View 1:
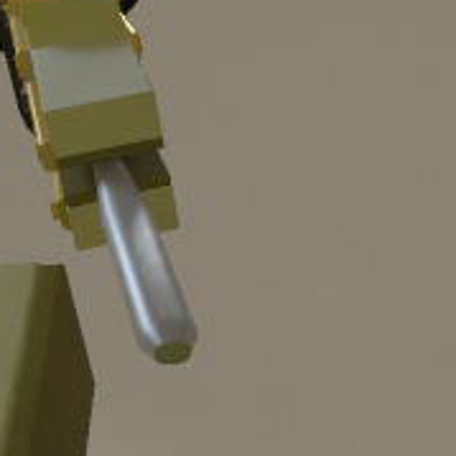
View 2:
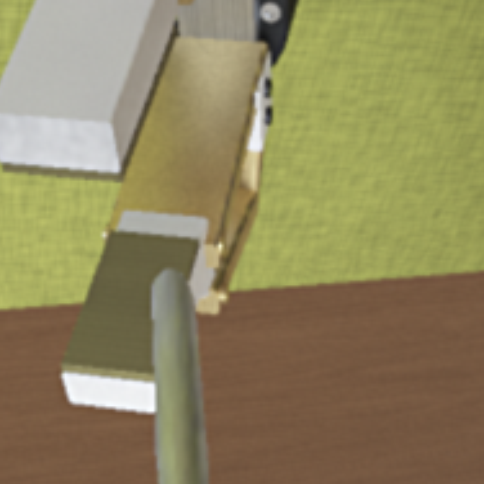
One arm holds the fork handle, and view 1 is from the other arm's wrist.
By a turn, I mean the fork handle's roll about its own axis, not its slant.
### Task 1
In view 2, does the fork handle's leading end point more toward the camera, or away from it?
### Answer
away
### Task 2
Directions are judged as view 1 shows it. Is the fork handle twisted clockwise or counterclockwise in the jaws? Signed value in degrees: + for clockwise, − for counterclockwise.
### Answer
14
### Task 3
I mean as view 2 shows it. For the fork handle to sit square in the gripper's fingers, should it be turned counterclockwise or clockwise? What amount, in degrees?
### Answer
14 deg clockwise
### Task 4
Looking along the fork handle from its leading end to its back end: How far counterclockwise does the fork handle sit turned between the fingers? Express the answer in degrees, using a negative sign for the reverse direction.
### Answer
-14
